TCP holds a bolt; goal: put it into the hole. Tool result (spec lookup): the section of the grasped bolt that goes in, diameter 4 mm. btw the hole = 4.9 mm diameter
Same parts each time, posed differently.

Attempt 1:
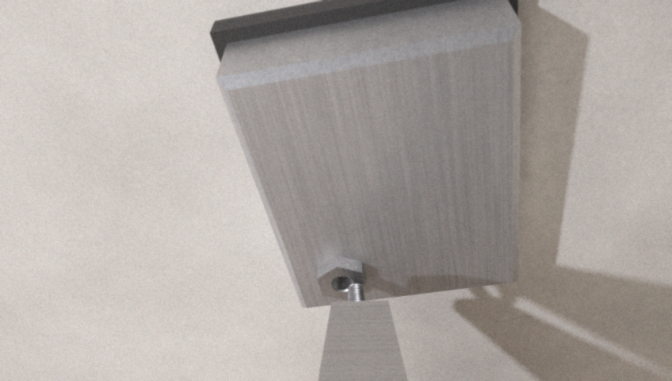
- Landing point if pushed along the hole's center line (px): [355, 285]

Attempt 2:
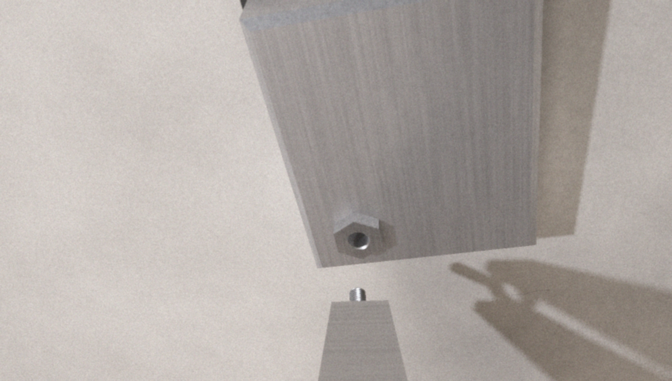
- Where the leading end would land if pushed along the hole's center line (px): [357, 269]

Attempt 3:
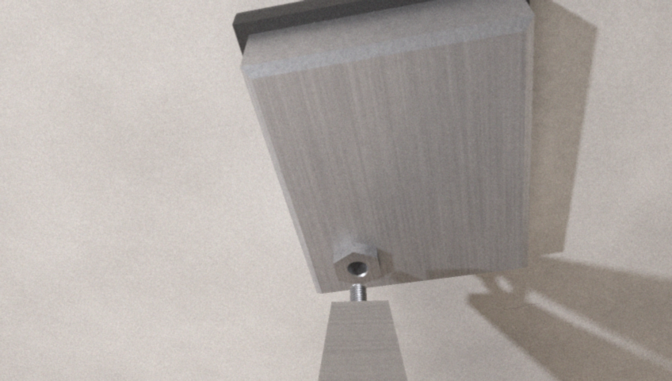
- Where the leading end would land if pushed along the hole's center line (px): [357, 269]

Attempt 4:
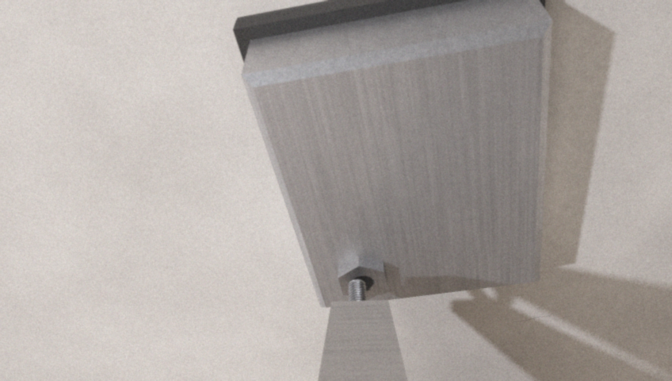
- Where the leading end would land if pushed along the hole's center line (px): [356, 282]

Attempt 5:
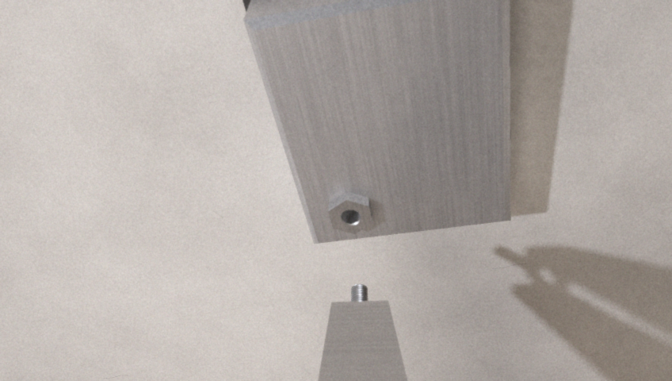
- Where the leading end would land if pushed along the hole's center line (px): [359, 224]

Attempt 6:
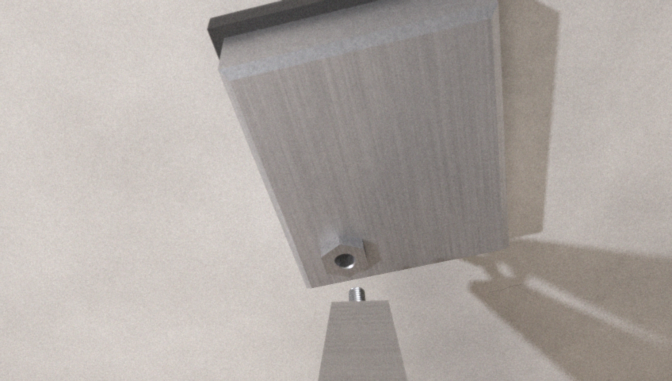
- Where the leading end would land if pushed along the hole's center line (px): [353, 262]

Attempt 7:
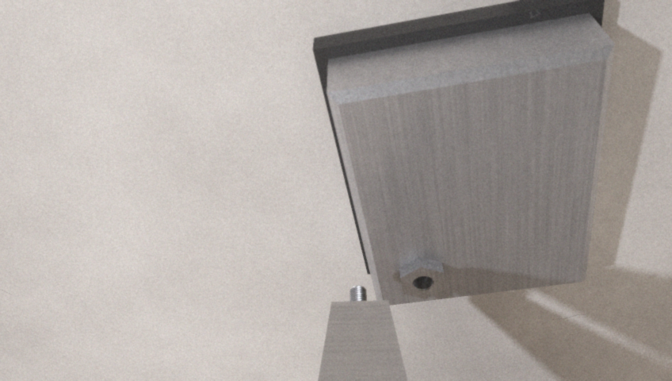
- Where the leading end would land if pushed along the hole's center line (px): [357, 269]

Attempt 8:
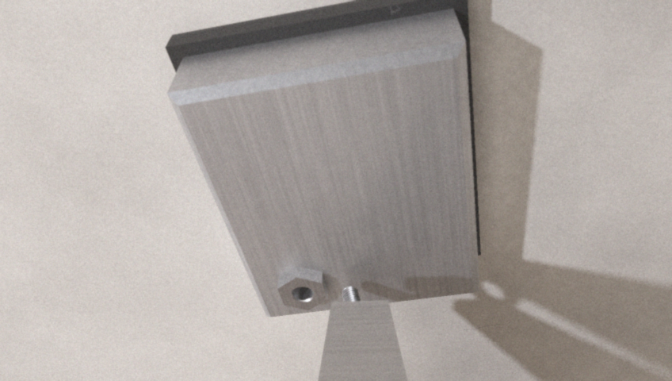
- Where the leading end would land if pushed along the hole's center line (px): [349, 290]
